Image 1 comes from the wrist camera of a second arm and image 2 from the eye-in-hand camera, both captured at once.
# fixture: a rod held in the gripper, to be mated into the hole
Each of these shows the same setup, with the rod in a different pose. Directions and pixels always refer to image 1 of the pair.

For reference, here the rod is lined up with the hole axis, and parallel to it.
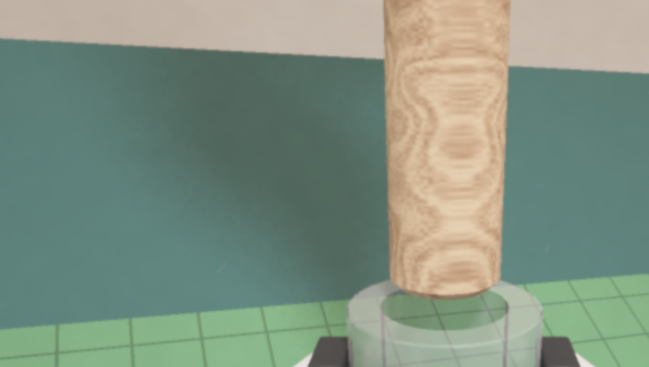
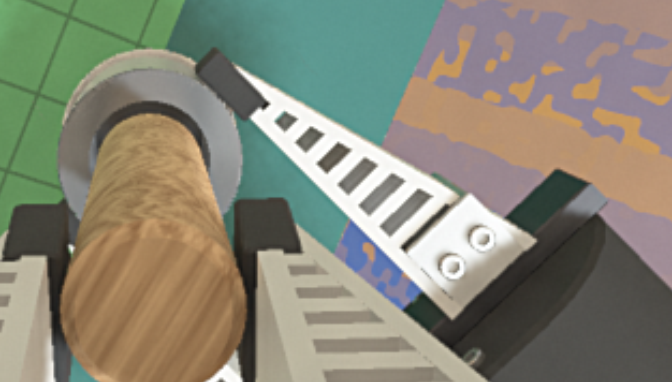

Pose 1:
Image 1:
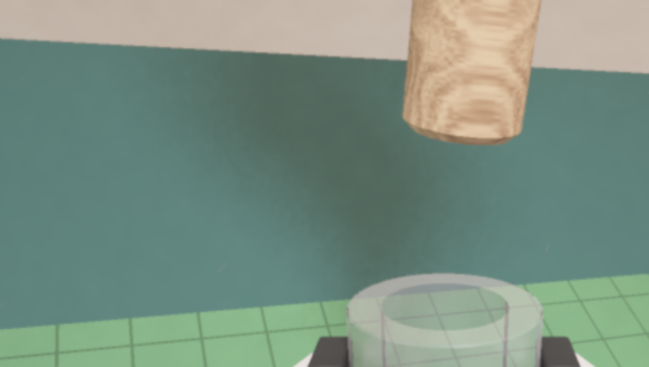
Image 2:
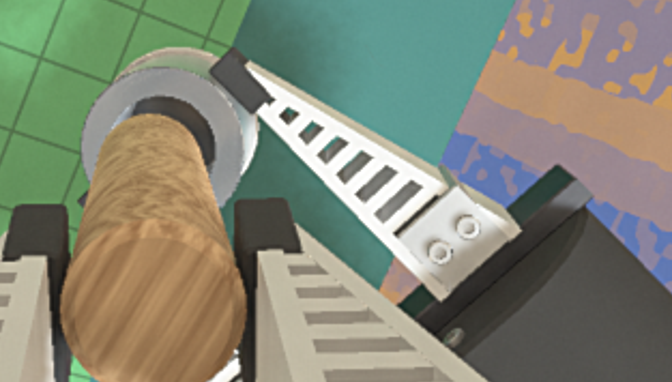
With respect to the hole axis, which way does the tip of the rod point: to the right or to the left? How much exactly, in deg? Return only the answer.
6 degrees left
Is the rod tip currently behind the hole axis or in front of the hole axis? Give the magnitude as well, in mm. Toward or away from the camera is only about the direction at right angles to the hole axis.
0.6 mm behind
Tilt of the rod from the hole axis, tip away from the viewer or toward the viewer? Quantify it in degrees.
5 degrees away

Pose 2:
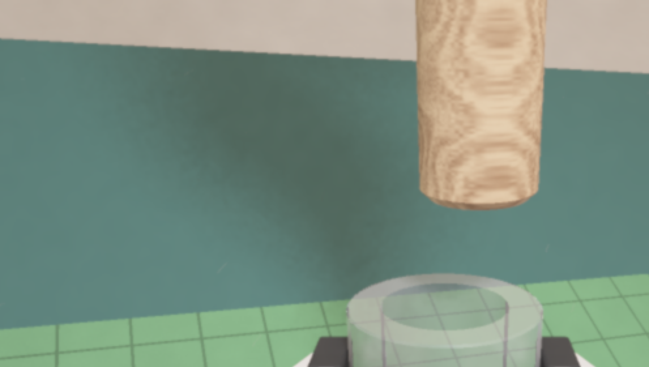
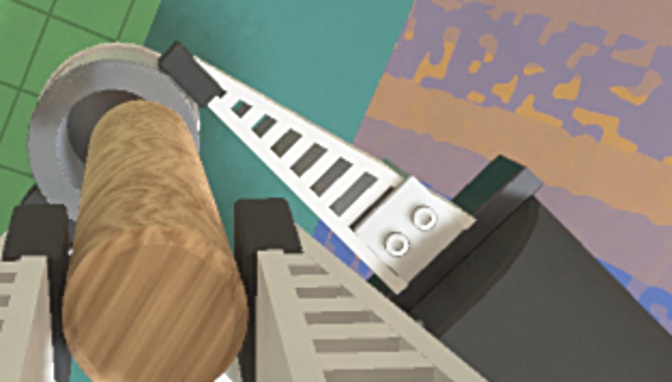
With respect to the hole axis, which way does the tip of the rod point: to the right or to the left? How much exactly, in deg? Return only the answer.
1 degree right
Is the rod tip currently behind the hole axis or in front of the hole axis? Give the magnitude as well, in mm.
2.7 mm in front
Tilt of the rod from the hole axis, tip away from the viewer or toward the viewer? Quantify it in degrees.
2 degrees away

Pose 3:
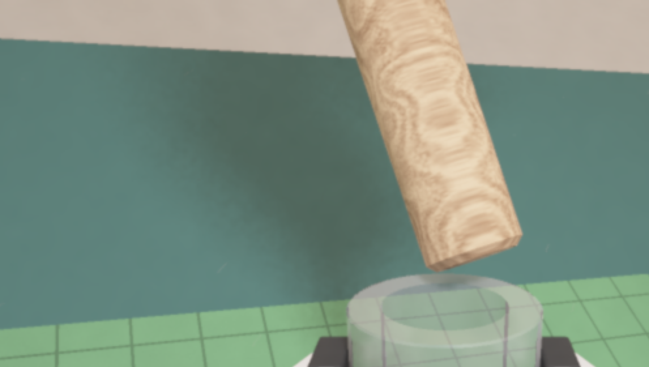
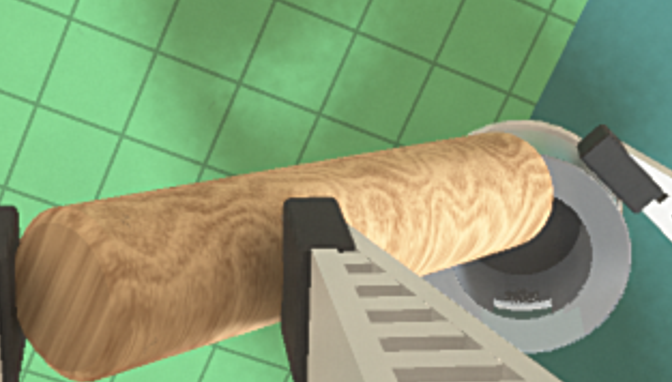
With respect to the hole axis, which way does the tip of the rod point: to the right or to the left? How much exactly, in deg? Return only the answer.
19 degrees right
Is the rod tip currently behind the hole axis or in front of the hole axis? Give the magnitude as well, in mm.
11.6 mm behind
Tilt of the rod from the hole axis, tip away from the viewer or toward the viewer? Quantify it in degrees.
20 degrees toward
